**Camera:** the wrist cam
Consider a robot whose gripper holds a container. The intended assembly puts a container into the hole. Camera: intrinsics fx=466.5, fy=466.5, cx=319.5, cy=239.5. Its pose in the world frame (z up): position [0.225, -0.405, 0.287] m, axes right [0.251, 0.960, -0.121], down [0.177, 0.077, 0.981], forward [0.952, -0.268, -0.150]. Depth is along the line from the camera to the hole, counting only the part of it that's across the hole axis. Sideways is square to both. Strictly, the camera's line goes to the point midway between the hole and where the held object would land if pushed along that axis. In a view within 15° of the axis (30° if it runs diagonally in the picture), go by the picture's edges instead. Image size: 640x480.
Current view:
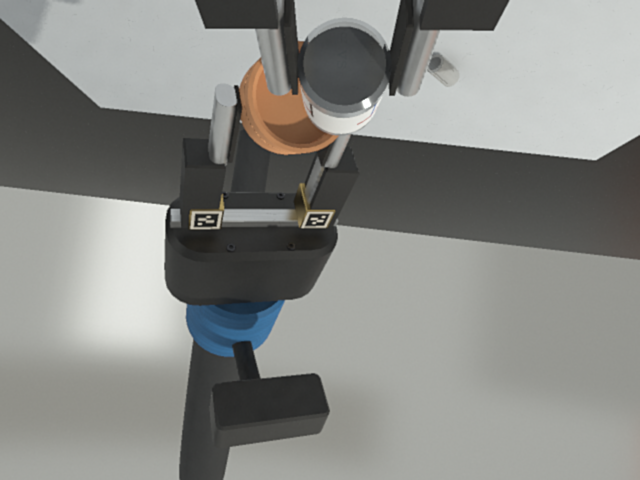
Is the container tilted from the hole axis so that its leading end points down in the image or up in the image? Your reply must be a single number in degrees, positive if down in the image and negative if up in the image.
13.3

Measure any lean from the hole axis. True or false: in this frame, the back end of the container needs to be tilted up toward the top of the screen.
False

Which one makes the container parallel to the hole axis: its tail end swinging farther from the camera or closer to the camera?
Farther

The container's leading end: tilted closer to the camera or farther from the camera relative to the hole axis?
Farther

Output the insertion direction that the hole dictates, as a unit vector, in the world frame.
[0.77, -0.59, -0.24]

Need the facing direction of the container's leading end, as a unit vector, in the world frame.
[0.95, -0.26, -0.20]

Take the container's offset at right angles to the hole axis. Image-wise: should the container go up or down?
Up

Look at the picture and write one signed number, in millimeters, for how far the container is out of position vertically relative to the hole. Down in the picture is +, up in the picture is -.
+6.2 mm

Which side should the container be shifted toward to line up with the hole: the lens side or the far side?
the lens side

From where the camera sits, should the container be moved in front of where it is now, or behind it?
in front

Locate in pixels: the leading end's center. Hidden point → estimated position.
[340, 99]

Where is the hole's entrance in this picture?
[301, 97]

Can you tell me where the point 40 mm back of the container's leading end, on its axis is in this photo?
[344, 67]

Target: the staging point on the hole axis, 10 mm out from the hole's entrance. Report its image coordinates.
[309, 94]

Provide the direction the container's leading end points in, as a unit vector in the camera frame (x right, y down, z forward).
[0.01, -0.05, 1.00]

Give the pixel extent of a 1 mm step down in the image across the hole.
2.6

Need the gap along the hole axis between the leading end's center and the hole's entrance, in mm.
7.8 mm

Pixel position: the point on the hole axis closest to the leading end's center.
[307, 94]

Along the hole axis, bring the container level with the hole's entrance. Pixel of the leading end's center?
[333, 102]

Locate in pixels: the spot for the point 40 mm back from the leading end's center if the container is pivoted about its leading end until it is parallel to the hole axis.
[388, 82]
